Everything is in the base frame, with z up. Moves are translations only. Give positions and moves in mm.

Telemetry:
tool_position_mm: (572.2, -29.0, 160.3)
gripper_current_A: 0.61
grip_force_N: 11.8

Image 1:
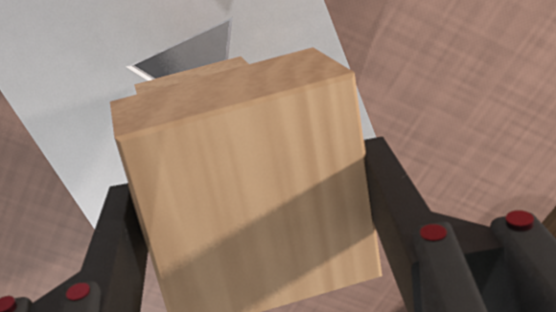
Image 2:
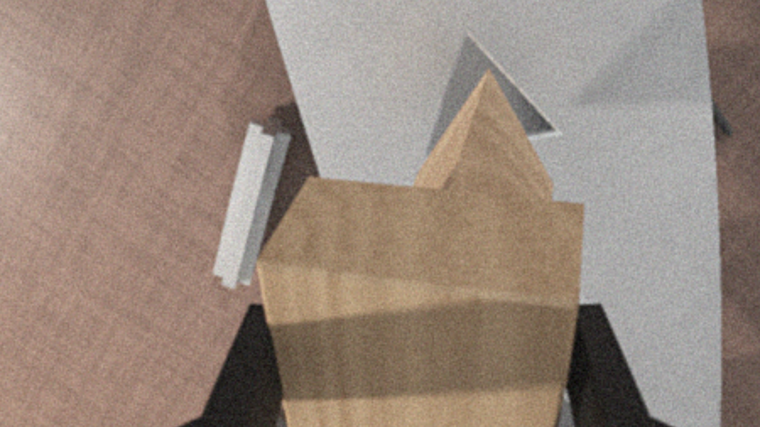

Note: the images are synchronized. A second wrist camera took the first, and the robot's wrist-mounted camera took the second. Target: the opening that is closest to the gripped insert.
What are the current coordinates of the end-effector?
(572.2, -29.0, 160.3)
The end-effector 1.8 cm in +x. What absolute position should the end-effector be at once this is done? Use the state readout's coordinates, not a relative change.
(590.2, -29.0, 160.3)
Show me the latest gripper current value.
0.61 A
